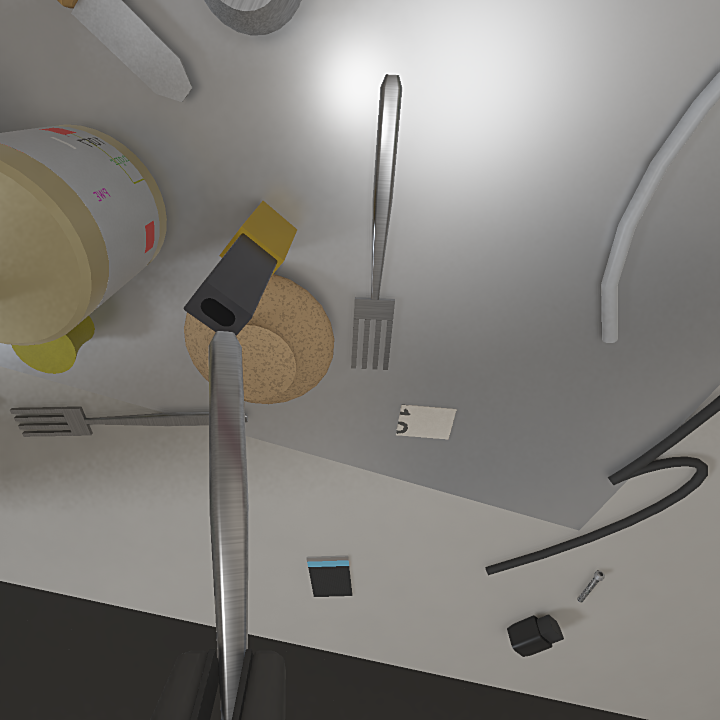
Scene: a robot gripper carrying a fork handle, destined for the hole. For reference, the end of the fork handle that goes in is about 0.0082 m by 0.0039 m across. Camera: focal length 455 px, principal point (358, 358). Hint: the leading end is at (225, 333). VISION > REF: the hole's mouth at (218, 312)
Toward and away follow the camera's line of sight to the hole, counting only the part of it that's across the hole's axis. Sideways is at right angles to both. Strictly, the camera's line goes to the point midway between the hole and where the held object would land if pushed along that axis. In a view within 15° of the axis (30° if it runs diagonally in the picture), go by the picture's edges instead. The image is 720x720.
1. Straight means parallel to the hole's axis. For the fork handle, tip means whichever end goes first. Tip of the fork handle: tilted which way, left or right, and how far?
24° to the left
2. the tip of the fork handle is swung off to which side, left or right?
left
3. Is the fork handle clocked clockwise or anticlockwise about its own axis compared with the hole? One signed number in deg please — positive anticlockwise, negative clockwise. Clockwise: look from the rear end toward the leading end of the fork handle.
19
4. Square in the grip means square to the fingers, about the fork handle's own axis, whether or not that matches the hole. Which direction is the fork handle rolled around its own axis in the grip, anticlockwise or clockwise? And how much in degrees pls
clockwise, 25 deg
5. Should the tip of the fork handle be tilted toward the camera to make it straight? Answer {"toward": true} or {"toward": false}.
{"toward": false}
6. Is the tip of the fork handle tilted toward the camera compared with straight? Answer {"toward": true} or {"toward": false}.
{"toward": true}
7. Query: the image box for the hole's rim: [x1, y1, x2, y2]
[200, 298, 235, 326]
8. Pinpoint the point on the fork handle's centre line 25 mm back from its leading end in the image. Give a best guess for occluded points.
(227, 424)
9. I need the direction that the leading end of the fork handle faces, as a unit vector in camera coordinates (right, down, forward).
[-0.16, -0.87, 0.47]
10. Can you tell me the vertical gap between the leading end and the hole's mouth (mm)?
6.7 mm
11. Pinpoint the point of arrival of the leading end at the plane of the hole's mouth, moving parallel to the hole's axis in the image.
(231, 322)
